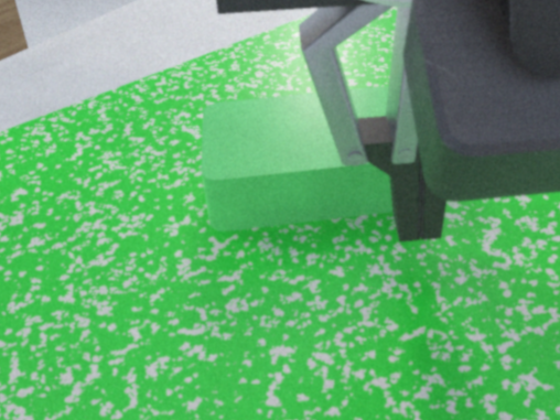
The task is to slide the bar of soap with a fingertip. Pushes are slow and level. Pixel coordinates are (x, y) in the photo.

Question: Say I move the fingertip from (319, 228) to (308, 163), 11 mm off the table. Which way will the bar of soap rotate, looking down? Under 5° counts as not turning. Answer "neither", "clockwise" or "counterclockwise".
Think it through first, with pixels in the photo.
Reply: In the photo, it goes mostly up.
The center of mass is at (309, 154).
The push's line passes through the center of mass.
Pushing up, through the center of mass, slides it with almost no turn.
Answer: neither
